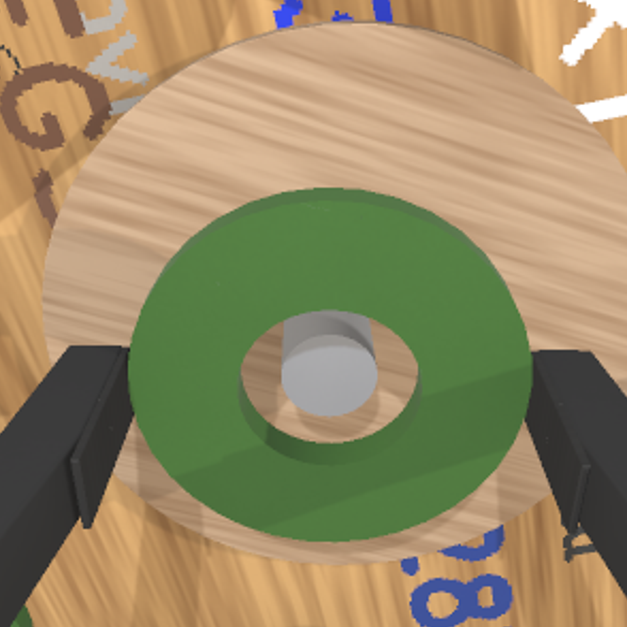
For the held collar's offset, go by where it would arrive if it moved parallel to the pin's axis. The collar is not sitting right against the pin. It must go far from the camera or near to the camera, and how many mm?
Far from the camera, by 5.6 mm.
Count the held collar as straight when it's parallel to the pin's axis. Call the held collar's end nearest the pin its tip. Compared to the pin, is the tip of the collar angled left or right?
Right.
